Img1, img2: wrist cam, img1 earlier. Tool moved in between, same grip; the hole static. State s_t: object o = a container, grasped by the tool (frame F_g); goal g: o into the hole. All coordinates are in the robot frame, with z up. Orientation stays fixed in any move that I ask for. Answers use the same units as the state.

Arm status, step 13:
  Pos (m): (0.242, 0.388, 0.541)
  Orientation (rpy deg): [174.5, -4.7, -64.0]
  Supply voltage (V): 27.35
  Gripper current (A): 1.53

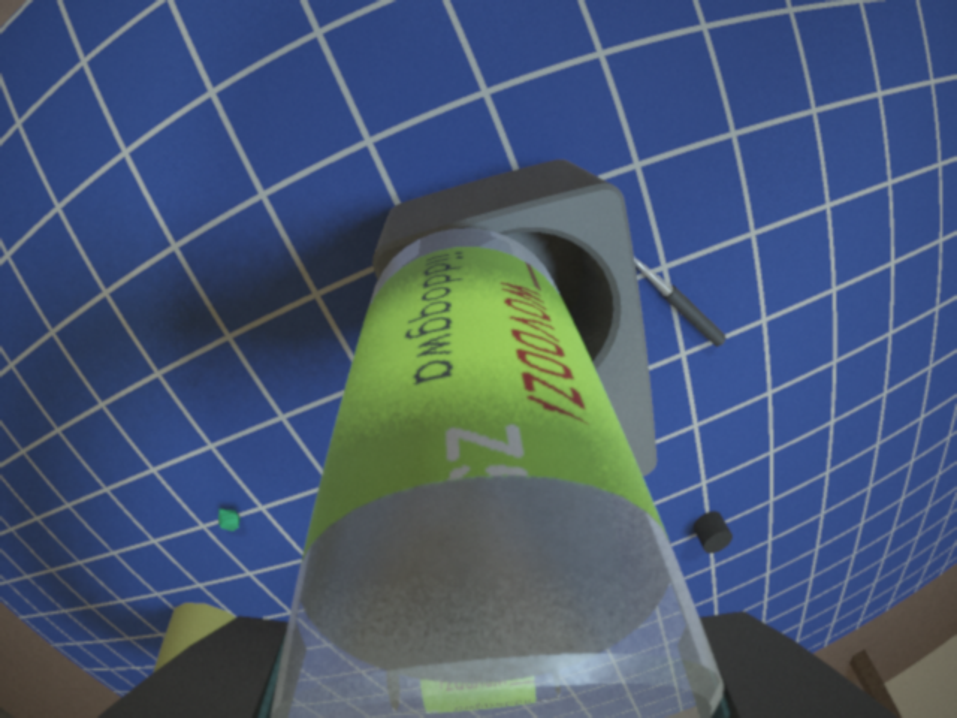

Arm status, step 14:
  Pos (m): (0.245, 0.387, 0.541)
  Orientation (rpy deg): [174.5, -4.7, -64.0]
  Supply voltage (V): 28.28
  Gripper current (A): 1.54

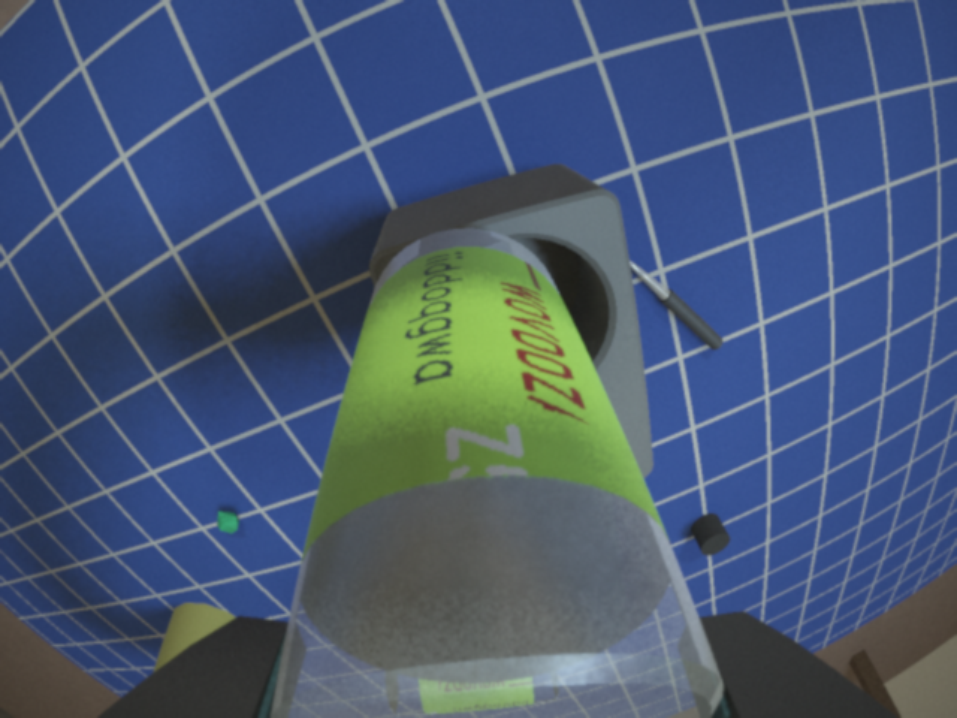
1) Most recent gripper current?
1.54 A
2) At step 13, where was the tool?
(0.242, 0.388, 0.541)
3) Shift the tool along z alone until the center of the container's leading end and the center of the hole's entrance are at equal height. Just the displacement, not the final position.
(0.000, 0.000, -0.009)
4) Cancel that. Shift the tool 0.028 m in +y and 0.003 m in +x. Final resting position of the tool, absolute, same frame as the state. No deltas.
(0.248, 0.415, 0.541)
